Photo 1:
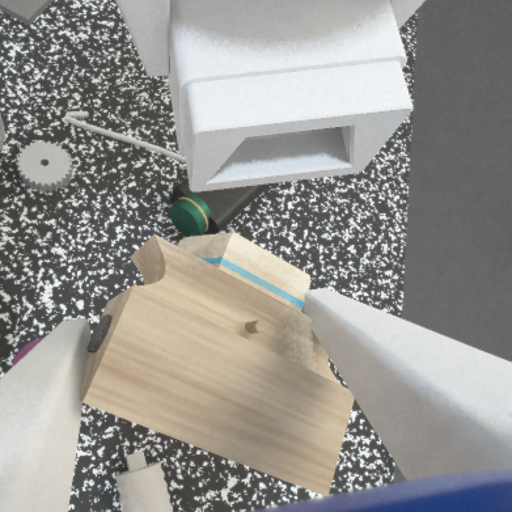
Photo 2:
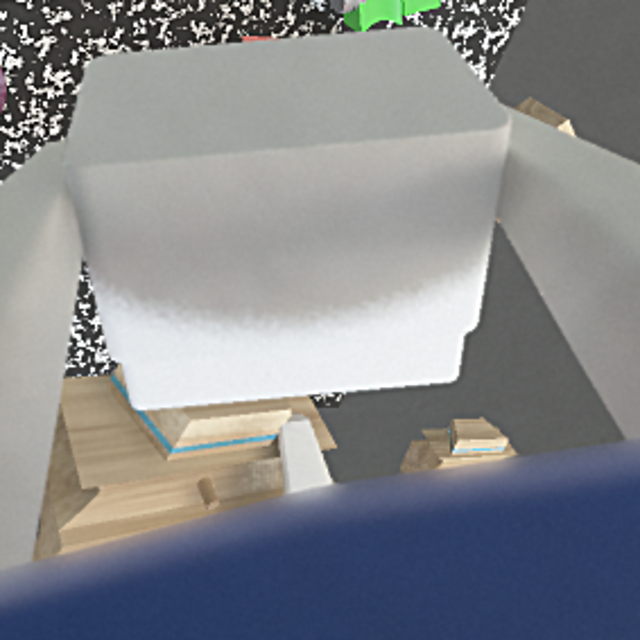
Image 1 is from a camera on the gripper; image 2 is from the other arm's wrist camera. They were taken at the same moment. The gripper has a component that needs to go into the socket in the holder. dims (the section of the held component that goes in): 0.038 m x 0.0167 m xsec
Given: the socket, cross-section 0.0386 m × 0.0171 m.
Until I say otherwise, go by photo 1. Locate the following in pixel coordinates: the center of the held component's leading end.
(255, 261)
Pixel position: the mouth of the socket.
(289, 155)
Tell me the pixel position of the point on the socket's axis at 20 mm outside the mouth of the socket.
(305, 228)
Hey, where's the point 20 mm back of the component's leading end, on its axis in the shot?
(230, 331)
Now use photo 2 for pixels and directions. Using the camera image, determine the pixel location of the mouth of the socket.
(284, 327)
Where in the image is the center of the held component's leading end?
(227, 379)
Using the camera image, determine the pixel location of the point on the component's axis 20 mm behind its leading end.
(186, 442)
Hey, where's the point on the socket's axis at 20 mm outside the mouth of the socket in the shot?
(287, 405)
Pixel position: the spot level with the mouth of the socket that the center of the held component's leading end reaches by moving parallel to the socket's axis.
(217, 291)
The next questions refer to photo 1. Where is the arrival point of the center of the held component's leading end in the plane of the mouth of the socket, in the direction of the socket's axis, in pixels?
(241, 180)
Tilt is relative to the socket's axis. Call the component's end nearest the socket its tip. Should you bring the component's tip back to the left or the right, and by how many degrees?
The left, 26.5°
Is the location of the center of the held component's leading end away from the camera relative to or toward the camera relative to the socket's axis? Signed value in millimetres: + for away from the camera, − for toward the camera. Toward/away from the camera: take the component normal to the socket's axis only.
+5.9
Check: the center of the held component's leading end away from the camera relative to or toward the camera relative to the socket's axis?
Away
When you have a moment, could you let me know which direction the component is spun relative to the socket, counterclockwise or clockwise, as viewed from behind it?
Clockwise
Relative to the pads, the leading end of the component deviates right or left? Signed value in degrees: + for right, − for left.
+28.7
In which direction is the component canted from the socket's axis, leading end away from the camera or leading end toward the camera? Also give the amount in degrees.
11.5° away
